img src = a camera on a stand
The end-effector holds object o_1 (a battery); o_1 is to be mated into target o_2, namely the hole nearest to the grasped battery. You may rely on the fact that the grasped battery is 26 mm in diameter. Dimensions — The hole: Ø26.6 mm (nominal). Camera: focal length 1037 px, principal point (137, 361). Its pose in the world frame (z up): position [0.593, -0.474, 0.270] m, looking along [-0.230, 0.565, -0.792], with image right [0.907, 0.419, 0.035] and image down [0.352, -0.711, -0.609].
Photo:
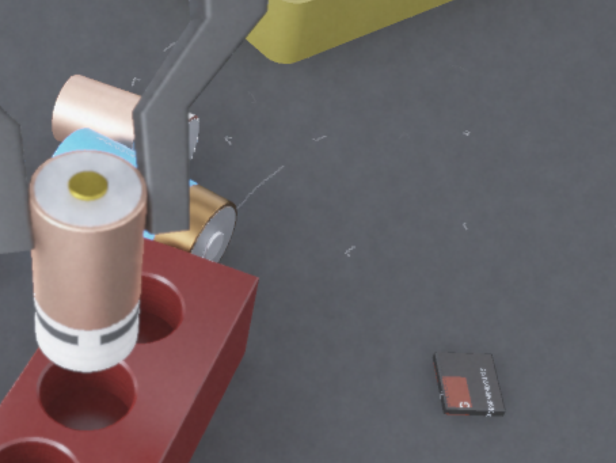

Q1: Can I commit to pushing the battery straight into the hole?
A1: Yes. It's lined up and straight, so push it straight in.
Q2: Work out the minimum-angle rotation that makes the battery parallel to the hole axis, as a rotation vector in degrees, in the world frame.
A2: [0, 0, 0]
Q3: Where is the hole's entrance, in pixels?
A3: (87, 388)
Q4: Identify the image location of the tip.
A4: (86, 331)
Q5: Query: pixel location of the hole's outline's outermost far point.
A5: (87, 351)
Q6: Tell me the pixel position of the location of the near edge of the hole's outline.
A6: (87, 428)
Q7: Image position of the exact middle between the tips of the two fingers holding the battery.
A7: (90, 238)
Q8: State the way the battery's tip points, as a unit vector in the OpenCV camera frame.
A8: [-0.04, 0.61, 0.79]
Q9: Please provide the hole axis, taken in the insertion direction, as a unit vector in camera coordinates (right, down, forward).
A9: [-0.04, 0.61, 0.79]
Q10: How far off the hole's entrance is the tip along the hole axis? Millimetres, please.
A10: 25 mm
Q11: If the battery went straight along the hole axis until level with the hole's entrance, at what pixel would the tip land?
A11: (87, 389)
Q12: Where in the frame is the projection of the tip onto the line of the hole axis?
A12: (86, 331)
